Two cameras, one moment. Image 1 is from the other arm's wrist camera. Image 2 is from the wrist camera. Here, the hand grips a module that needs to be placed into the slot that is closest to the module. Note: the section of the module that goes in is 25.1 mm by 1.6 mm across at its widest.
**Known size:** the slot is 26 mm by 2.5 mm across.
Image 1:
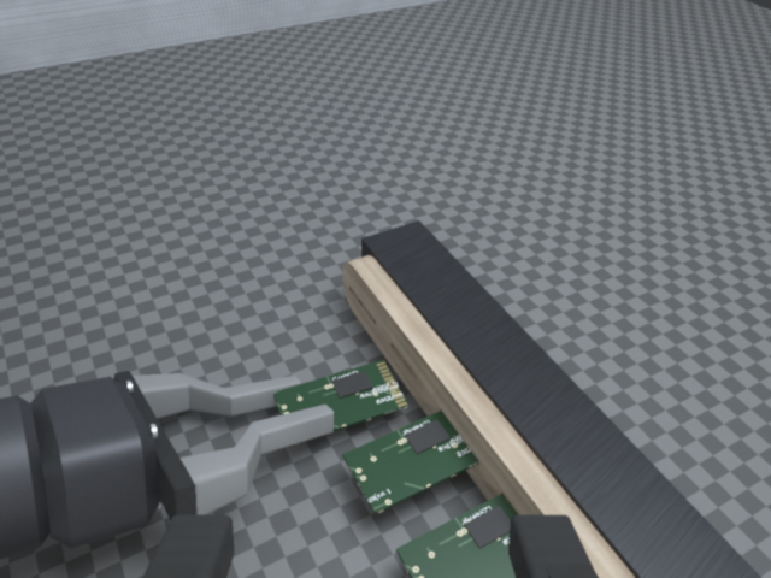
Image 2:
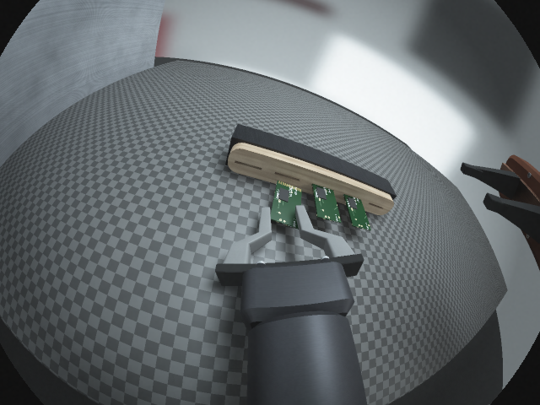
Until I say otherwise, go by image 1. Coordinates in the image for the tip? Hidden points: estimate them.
(395, 382)
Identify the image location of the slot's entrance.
(406, 364)
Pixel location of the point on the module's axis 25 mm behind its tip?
(337, 400)
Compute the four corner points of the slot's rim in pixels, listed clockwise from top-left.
(390, 341), (422, 384), (422, 388), (390, 345)
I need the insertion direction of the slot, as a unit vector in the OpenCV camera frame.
[0.88, -0.31, 0.37]
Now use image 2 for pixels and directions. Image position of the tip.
(289, 185)
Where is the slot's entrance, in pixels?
(287, 176)
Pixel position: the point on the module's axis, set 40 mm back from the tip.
(285, 216)
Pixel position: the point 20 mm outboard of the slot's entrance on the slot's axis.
(288, 191)
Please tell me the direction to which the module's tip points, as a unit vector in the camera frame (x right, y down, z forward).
[0.17, -0.69, 0.70]
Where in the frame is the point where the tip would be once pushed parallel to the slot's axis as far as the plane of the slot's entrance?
(289, 180)
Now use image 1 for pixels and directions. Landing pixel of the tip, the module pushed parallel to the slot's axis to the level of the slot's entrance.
(409, 376)
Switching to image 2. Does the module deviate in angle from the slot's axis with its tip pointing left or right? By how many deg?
Right, 6 degrees
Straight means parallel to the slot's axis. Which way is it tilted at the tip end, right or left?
right
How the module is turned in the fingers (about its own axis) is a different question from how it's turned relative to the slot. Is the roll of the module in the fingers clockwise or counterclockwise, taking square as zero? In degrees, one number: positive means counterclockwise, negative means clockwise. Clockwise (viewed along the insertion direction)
-21
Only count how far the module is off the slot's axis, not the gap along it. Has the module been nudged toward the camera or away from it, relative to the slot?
Away from it
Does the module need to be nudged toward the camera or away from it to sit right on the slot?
Toward it
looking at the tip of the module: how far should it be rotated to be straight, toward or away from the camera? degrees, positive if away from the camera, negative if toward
-2°
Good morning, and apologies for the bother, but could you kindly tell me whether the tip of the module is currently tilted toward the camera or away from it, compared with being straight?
Away
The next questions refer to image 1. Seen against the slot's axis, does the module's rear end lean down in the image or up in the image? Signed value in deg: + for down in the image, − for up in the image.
-5
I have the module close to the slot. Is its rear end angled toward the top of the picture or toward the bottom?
Top
